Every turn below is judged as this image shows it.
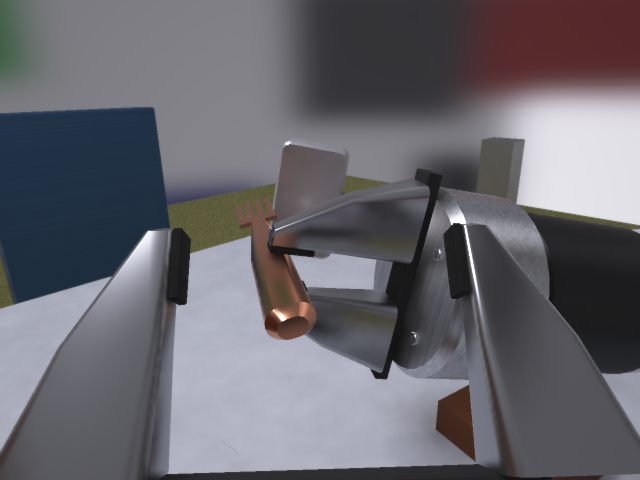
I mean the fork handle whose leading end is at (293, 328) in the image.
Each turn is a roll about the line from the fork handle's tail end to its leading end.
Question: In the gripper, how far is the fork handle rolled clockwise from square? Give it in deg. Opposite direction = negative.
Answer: -23.6
